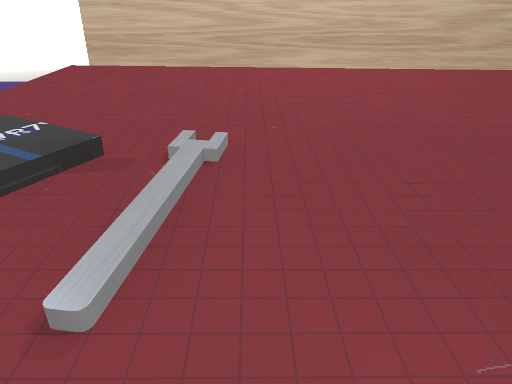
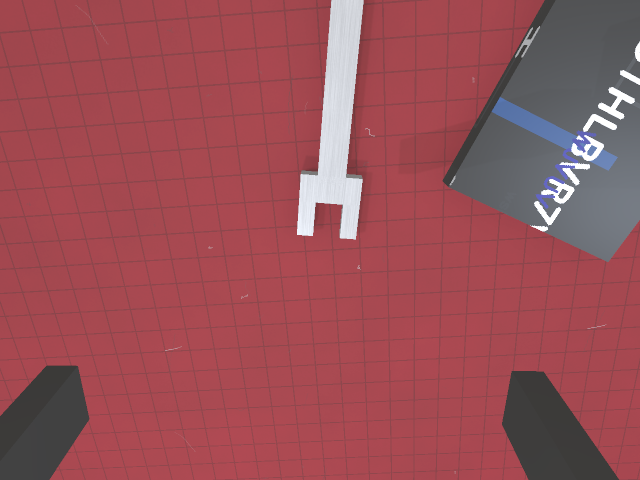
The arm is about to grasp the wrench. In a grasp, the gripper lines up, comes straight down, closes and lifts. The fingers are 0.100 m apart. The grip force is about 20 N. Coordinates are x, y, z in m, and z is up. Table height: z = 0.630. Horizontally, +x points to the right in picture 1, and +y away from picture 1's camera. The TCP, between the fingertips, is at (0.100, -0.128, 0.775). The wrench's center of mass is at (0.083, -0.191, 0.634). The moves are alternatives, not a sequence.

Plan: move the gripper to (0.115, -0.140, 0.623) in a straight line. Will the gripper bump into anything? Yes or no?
Yes

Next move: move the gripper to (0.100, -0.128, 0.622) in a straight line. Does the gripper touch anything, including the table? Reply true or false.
true

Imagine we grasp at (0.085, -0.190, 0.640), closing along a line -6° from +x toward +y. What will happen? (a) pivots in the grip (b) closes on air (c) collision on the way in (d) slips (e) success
b

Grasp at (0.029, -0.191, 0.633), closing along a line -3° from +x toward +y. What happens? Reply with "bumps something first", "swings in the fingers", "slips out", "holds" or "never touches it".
bumps something first

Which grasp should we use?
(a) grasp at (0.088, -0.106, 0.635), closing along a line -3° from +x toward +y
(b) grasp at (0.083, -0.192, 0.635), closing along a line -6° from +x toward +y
(b)
